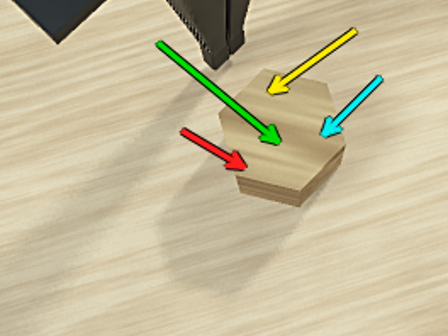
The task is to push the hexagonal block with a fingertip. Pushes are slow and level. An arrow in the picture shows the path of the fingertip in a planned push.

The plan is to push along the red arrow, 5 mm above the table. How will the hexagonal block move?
It slides, and turns counterclockwise by about 15° (seen from above).
